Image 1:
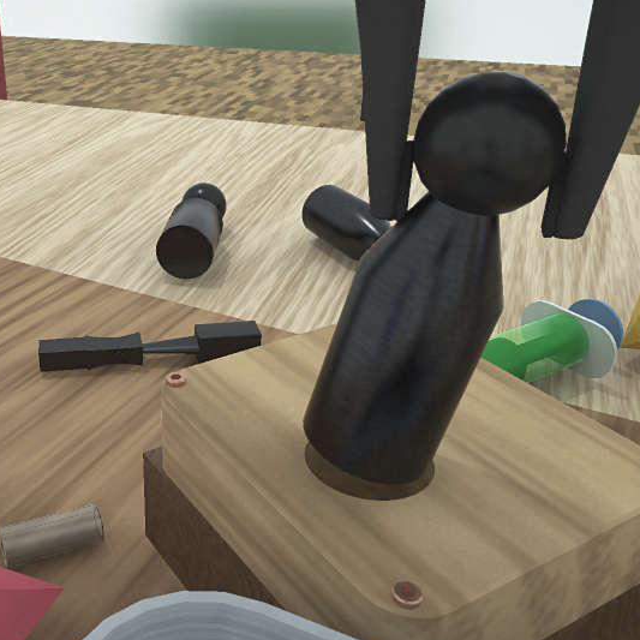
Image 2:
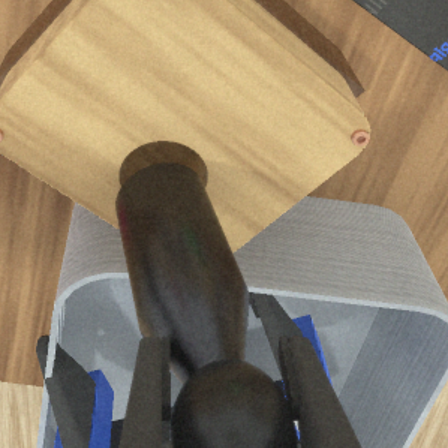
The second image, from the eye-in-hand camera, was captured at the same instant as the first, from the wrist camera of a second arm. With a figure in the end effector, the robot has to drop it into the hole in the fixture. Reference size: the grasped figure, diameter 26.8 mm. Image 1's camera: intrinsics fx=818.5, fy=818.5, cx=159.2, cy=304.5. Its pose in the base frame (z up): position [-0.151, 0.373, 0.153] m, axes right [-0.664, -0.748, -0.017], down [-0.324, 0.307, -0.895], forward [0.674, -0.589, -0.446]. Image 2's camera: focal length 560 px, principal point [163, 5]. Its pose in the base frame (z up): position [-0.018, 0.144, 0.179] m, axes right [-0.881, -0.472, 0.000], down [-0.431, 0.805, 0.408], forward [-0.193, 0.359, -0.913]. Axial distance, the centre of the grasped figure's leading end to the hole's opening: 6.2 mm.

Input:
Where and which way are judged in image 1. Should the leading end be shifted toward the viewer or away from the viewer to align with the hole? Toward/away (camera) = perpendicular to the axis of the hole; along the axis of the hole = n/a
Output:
away

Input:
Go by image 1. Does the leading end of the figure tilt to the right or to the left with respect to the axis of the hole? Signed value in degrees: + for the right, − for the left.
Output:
-13

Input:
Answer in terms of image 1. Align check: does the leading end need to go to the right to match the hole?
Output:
yes

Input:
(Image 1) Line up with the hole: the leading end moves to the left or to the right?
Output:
right
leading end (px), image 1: [365, 440]
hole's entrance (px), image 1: [368, 458]
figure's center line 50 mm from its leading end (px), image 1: [454, 224]
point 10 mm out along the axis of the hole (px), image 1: [373, 419]
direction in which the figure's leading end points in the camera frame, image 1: [-0.20, 0.85, 0.48]
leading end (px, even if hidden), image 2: [160, 198]
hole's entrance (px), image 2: [163, 177]
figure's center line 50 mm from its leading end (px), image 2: [209, 359]
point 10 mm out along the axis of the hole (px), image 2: [163, 201]
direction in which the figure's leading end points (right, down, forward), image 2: [-0.22, -0.38, 0.90]
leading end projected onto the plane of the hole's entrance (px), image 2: [160, 184]
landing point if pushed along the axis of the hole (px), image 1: [362, 465]

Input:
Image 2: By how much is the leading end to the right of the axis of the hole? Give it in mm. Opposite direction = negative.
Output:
-1.0

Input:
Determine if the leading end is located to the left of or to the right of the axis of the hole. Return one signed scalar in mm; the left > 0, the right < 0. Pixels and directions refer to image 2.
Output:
1.0
